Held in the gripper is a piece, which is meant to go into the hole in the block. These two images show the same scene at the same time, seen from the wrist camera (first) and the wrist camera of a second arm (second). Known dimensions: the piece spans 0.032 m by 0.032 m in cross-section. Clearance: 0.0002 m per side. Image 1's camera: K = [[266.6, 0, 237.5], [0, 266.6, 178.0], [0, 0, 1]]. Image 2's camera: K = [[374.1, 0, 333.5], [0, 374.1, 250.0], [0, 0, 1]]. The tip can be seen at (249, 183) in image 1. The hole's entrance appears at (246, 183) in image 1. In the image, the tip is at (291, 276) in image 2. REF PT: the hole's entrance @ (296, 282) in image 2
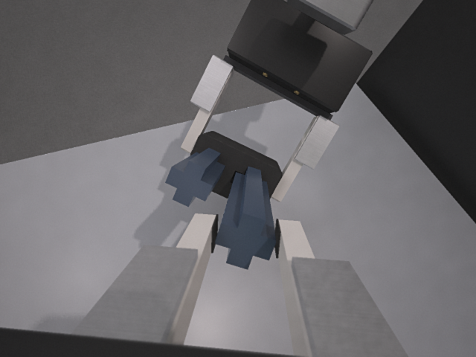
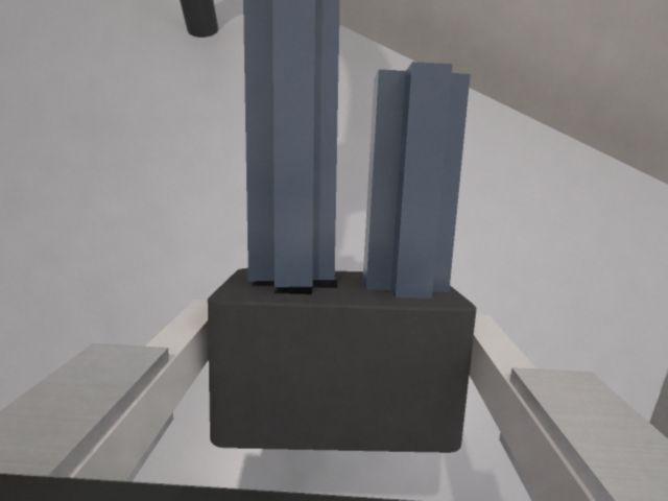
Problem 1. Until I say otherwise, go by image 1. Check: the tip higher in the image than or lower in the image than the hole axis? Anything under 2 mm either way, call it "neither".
neither

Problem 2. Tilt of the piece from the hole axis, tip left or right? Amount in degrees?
1° left

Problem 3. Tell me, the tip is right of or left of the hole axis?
right

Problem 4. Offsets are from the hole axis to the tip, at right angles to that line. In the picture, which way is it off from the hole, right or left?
right

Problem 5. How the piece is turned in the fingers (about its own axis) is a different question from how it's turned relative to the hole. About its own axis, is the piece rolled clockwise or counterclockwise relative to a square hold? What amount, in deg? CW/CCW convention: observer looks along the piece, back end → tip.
14° clockwise

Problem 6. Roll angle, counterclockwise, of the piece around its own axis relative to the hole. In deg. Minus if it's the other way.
8

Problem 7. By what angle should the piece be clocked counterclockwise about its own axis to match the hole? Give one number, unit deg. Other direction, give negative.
-8

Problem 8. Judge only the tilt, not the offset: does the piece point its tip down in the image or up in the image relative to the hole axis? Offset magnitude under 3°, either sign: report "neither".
neither
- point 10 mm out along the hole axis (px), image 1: (246, 185)
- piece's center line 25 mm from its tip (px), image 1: (248, 190)
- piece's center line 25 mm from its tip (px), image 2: (291, 211)
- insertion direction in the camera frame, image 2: [-0.04, 0.98, 0.17]
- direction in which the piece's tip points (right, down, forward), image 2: [-0.02, 0.99, 0.15]
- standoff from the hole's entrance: 2.8 mm
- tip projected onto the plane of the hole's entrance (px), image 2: (291, 283)
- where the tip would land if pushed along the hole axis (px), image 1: (249, 182)

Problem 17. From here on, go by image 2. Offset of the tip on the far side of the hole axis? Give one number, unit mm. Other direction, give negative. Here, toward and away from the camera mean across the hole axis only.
-1.7

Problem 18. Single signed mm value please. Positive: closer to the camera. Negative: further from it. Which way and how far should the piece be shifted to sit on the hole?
-1.7
